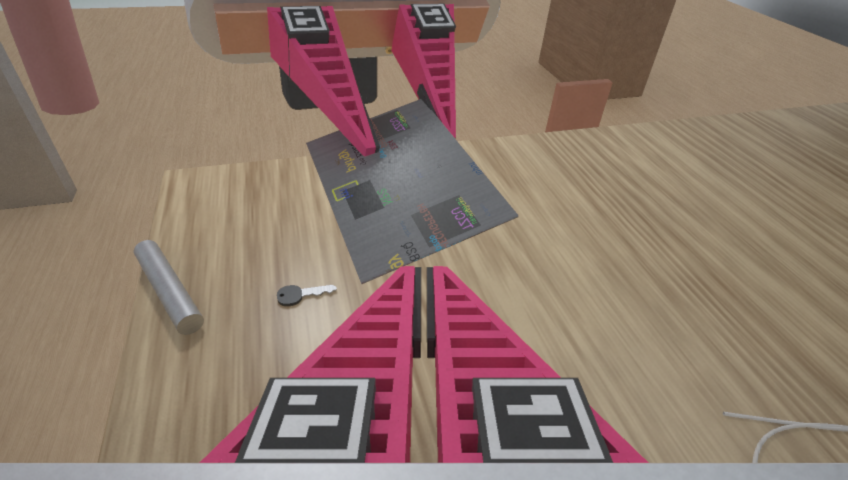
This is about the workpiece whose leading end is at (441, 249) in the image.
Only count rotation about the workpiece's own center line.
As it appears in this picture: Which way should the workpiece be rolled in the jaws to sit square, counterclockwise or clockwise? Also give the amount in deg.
clockwise, 17 degrees
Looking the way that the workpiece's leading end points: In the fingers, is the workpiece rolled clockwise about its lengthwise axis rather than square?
yes
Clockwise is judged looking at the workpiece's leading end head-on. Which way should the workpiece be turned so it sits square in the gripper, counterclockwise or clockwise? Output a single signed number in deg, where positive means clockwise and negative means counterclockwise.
17
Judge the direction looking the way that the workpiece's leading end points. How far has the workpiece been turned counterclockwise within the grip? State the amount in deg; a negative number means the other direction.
-17
